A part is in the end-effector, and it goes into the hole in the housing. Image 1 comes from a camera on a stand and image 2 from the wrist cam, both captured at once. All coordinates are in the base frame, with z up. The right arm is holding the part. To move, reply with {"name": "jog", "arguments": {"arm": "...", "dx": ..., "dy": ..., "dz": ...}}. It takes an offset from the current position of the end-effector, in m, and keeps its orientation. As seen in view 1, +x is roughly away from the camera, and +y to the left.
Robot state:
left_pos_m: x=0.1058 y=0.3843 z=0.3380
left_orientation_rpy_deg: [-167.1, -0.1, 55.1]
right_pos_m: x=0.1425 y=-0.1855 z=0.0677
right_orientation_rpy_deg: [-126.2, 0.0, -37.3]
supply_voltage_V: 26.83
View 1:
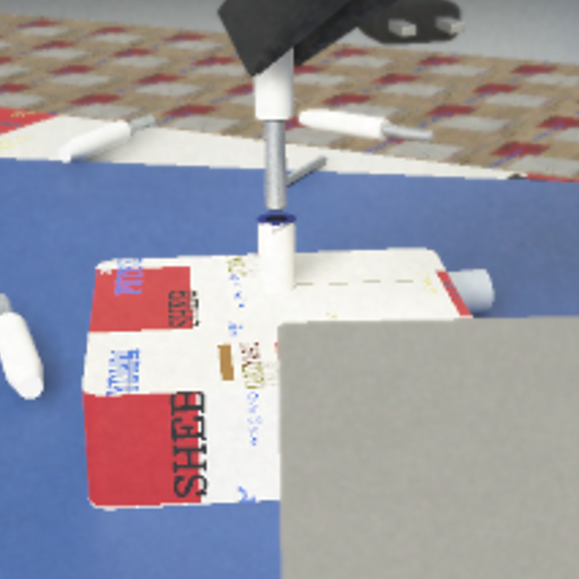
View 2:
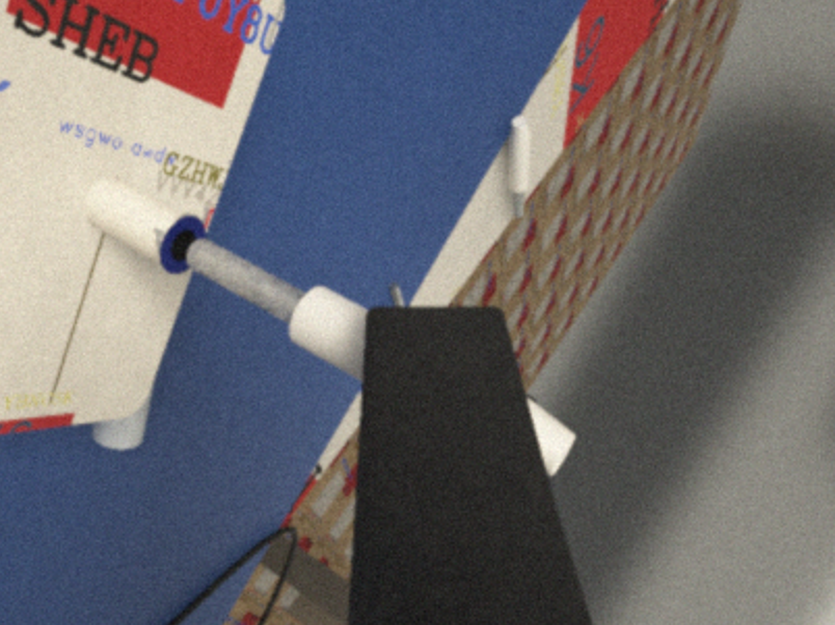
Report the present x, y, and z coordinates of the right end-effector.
x=0.1425 y=-0.1855 z=0.0677
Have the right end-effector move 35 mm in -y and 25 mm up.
{"name": "jog", "arguments": {"arm": "right", "dx": 0.0000, "dy": -0.0350, "dz": 0.0250}}
